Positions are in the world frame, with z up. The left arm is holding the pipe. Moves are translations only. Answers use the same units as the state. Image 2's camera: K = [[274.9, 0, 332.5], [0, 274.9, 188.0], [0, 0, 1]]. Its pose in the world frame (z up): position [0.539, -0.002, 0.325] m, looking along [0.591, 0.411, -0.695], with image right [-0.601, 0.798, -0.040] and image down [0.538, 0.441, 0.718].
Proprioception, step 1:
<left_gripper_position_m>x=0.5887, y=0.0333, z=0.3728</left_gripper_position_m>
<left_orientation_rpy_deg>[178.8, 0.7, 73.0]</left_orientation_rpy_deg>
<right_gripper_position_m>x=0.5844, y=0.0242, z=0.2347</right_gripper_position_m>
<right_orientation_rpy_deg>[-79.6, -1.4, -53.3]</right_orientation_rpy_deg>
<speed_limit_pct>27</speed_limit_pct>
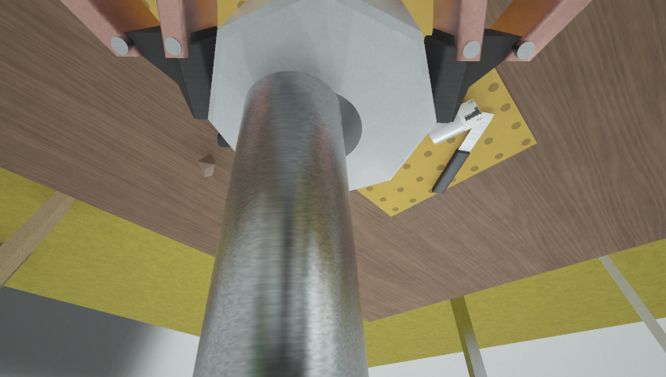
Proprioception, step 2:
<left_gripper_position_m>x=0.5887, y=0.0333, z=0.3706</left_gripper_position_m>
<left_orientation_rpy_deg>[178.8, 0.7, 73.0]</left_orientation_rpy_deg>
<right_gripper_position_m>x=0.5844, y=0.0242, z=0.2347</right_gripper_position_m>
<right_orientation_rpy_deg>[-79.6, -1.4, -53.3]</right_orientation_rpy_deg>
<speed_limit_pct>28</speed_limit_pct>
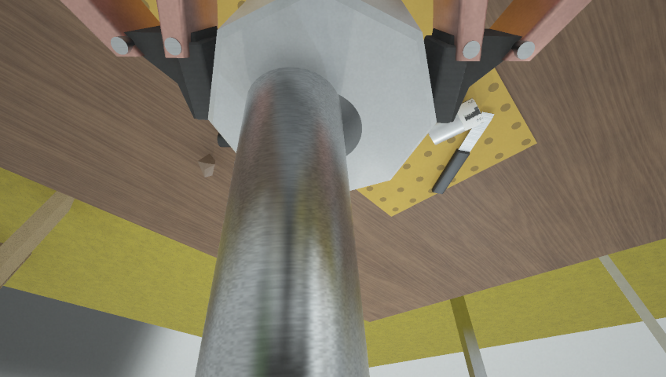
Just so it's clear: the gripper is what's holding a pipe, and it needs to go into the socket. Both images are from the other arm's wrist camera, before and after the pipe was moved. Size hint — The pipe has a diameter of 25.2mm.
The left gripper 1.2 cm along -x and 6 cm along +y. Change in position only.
x=-0.0120, y=0.0600, z=0.0000
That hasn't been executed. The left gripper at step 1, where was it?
x=0.5887, y=0.0333, z=0.3728
